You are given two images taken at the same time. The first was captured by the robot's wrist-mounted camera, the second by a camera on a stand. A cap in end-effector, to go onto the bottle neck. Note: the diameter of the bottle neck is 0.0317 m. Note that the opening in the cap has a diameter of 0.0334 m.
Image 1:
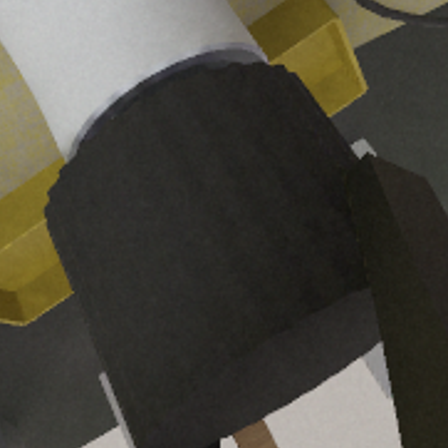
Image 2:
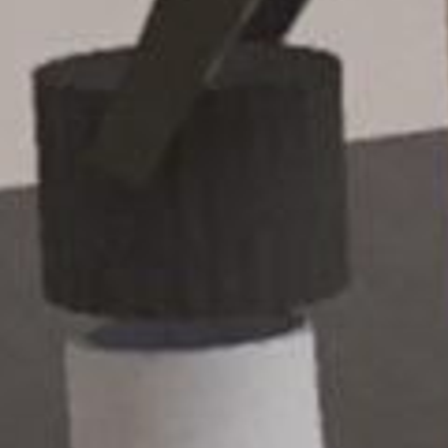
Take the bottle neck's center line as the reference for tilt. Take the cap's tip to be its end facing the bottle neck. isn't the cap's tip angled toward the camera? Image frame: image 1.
no
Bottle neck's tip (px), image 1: [174, 123]
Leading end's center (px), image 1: [180, 160]
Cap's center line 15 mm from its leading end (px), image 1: [235, 259]
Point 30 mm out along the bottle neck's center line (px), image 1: [294, 327]
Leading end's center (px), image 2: [196, 288]
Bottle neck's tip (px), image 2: [187, 329]
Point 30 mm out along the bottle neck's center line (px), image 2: [170, 96]
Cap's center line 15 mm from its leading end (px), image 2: [191, 172]
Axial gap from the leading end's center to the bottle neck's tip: 0.5 cm
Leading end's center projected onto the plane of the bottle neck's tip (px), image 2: [199, 327]
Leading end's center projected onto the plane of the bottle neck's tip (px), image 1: [162, 130]

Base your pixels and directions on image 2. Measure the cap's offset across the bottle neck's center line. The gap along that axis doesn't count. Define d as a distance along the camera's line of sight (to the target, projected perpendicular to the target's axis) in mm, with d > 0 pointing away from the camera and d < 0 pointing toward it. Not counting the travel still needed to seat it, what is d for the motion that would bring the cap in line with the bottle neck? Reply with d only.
-1

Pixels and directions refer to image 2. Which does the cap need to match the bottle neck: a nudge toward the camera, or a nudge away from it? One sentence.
It needs a nudge toward the camera.
